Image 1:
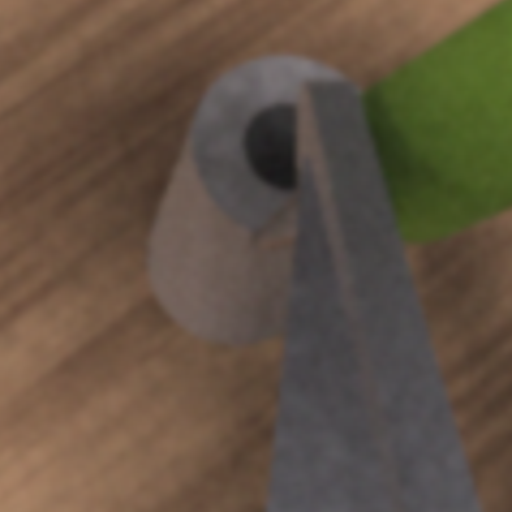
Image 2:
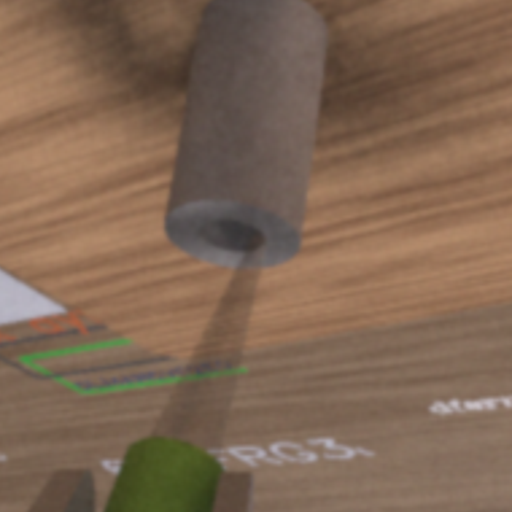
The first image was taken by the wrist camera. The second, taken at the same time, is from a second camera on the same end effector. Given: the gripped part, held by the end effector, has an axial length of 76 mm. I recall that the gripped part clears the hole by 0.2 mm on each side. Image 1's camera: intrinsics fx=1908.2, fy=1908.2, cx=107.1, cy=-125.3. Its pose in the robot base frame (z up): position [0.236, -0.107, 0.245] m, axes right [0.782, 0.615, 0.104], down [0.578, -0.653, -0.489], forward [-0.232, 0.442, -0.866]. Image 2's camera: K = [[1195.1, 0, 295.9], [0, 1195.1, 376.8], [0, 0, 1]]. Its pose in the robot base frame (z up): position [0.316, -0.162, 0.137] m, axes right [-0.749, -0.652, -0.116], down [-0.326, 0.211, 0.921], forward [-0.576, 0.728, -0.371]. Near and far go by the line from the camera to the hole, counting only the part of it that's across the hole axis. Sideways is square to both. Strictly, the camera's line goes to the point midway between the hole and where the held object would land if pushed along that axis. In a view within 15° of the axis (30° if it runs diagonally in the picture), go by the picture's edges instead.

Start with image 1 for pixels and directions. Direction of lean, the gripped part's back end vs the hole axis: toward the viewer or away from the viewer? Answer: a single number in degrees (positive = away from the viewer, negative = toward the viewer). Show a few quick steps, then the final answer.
Tip at (259, 242)
50 mm back along its center line: (457, 134)
If it were straight, that would be at (362, 50)
The difference has a component of 24.6 px toward the viewer
At about 10.67 px/mm, that's 24.6 / 10.67 = 2.3 mm
Its back end leans asin(2.3 / 50) = 3° that way, so its tip points away from the viewer
=> -3
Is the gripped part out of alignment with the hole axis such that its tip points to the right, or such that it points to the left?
Left
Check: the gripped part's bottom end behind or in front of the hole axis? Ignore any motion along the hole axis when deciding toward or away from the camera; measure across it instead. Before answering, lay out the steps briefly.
Image 1: tip at (259, 242), hole at (290, 147)
Image 2: tip at (261, 235), hole at (232, 236)
Let g be the gap along the axis, d the offset away from image 1's camera, and s the offset to the right in image 1
s ≈ 1.8 mm
In image 1 it looks -10.5 mm out along the axis: 0.41 g + 0.91 d - 0.01 s = -10.5
In image 2 it looks -0.8 mm out along the axis: 0.88 g + 0.43 d - 0.19 s = -0.8
Solving: g = 6.6 mm, d = -14.5 mm
=> In front
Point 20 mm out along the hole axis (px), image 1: (326, 77)
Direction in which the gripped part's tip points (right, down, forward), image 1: [-0.26, 0.35, 0.90]
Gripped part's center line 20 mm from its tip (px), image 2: (222, 344)
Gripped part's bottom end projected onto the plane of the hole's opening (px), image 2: (266, 198)
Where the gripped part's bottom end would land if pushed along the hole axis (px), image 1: (248, 261)
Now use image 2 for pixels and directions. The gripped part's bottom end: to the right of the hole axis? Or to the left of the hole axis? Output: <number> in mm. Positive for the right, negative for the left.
+4.4
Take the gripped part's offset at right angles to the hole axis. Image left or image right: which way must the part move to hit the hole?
Image left
